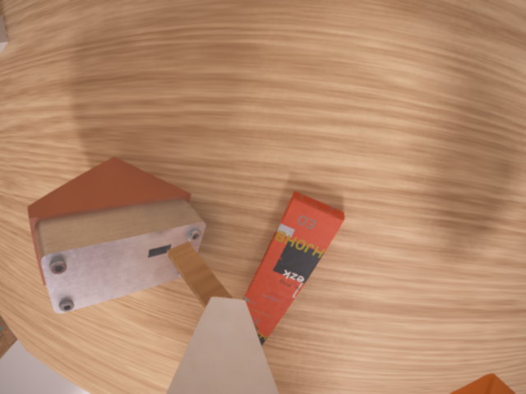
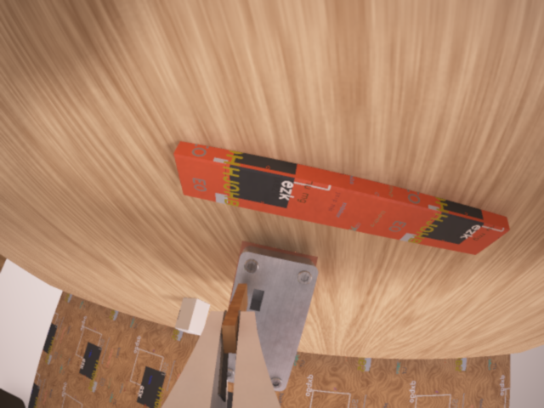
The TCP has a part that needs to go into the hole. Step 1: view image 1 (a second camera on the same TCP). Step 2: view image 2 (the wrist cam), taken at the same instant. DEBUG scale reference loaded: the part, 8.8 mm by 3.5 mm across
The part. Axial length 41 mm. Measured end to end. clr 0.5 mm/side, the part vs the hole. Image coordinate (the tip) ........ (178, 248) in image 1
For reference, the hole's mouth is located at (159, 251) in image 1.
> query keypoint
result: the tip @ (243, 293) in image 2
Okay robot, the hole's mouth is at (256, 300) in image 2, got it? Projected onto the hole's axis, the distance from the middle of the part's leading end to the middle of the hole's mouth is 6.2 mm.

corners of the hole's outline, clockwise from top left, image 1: (149, 249), (171, 244), (169, 252), (147, 257)
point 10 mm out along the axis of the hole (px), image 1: (171, 269)
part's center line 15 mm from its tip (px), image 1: (199, 278)
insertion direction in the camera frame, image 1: [-0.64, -0.58, 0.51]
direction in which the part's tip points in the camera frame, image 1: [-0.64, -0.58, 0.51]
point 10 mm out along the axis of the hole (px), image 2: (255, 308)
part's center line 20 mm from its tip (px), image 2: (237, 311)
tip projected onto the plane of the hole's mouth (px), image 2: (244, 289)
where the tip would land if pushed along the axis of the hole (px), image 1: (170, 237)

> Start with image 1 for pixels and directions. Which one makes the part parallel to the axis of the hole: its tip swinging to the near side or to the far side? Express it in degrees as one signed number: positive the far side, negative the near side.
0

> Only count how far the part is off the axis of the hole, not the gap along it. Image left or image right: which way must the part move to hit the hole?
Image left

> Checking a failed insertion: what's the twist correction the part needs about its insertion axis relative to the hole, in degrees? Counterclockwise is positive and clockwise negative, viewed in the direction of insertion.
-14°

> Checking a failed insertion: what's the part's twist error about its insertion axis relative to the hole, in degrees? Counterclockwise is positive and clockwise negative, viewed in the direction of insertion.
14°

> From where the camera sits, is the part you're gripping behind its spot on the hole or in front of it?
In front

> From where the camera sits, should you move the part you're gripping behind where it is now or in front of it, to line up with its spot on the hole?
Behind
